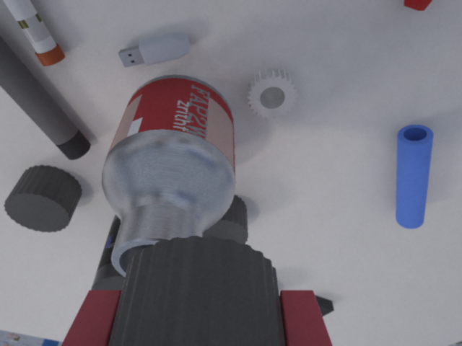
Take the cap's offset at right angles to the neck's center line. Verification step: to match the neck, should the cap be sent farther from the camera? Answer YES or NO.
YES
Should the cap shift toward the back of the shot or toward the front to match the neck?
Toward the back
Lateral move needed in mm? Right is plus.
-15.9 mm
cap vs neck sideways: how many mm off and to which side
15.9 mm, right
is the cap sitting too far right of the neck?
yes
